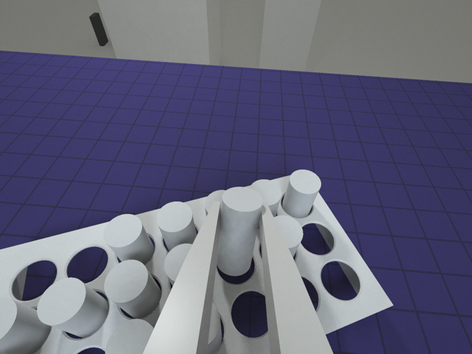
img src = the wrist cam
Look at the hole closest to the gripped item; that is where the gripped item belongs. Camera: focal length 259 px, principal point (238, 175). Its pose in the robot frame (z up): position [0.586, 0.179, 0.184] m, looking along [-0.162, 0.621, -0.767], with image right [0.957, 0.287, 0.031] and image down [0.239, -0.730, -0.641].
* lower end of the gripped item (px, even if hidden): (233, 262)
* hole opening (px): (235, 264)
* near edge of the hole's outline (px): (234, 283)
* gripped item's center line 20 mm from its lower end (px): (236, 238)
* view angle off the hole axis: 21 deg
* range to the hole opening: 17.3 cm
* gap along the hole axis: 6.6 mm
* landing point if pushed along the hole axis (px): (233, 266)
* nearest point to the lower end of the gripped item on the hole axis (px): (236, 260)
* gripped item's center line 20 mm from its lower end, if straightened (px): (234, 248)
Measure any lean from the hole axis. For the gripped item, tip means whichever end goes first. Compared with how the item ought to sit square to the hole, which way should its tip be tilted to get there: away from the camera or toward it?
Away from the camera
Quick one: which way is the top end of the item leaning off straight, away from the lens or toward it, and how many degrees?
Away from the lens, 19°
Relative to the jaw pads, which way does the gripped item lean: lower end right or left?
left
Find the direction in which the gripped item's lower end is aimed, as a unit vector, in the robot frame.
[0.02, -0.33, -0.95]
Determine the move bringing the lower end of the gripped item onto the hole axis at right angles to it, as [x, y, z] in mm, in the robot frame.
[1.1, 1.8, 0.0]
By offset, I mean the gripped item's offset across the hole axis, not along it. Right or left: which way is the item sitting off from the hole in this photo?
left
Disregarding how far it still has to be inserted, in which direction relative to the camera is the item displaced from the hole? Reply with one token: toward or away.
toward
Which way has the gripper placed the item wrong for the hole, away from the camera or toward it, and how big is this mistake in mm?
Toward the camera, 1.5 mm.
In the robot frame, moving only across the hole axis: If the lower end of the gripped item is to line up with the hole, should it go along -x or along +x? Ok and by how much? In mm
+x, 1.1 mm
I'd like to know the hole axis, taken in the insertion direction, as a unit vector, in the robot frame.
[0.00, 0.00, -1.00]
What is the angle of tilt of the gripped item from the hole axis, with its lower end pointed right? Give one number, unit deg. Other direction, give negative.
-4
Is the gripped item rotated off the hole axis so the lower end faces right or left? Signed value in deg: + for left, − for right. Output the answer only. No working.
4
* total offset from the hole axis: 2.2 mm
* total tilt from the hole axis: 19 deg
